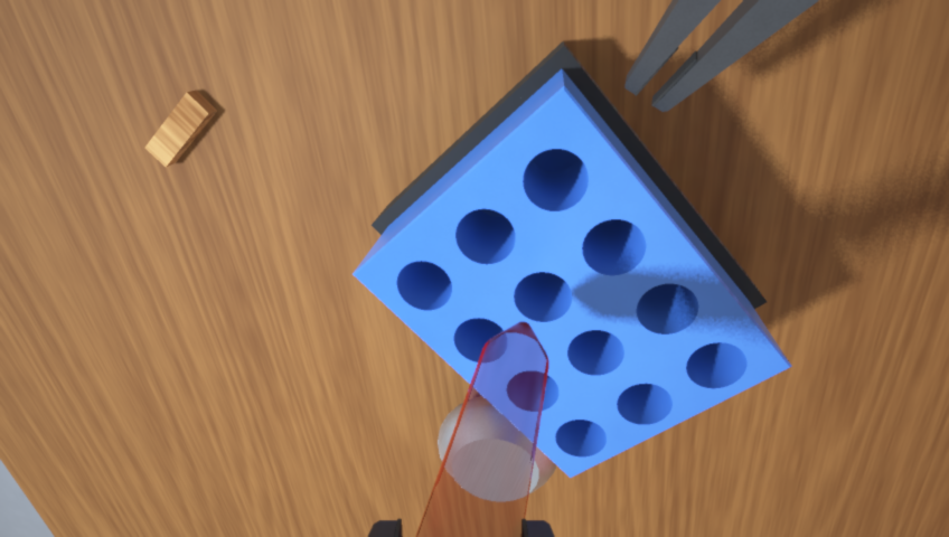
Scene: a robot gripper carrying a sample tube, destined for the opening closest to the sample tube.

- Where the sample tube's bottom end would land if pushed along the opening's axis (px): [526, 289]
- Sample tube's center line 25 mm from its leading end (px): [513, 367]
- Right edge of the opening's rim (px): [572, 299]
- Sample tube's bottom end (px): [523, 327]
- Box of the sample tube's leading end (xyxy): [515, 321, 531, 334]
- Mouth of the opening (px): [542, 297]

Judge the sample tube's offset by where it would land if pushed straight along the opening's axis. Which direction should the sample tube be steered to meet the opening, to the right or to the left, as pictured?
It should be steered to the right.
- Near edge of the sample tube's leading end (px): [523, 321]

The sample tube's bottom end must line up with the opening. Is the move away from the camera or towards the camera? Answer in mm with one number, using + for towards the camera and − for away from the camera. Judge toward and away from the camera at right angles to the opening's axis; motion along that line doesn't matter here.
-3

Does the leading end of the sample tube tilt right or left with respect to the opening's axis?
Right

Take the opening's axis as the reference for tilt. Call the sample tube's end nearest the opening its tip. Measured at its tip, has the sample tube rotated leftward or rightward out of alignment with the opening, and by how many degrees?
Rightward, 5°
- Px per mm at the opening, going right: 2.3
